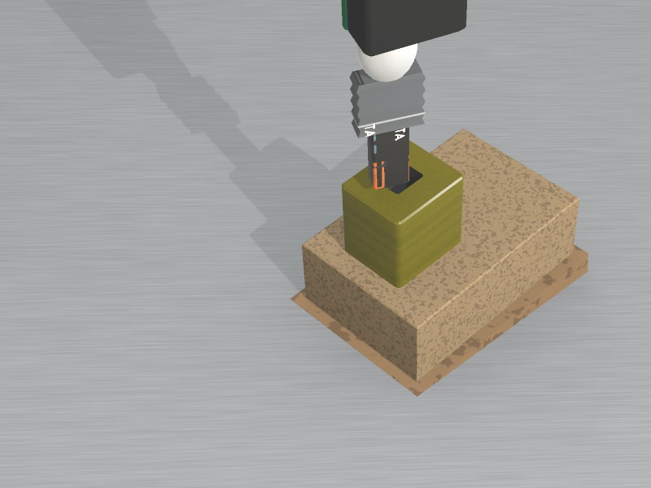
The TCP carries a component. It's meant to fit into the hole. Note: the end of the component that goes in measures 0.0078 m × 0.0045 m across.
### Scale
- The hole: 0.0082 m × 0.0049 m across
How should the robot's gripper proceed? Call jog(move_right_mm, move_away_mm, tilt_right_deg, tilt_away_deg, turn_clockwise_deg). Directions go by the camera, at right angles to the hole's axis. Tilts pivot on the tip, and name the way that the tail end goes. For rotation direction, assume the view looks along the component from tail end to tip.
jog(2.9, 2.6, 0, 0, -29)

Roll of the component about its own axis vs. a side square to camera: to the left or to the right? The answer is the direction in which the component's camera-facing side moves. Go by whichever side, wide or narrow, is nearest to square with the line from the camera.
right
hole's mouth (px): x=402, y=179
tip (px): x=388, y=179
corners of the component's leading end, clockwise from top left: x=367, y=176, x=403, y=168, x=409, y=182, x=374, y=190
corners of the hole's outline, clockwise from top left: x=380, y=183, x=407, y=164, x=424, y=175, x=397, y=195
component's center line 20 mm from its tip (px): x=387, y=106
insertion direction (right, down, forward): [0.04, 0.69, 0.72]
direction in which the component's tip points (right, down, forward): [0.04, 0.69, 0.72]
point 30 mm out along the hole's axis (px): x=402, y=67
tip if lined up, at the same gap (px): x=402, y=170
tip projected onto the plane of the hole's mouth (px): x=388, y=188
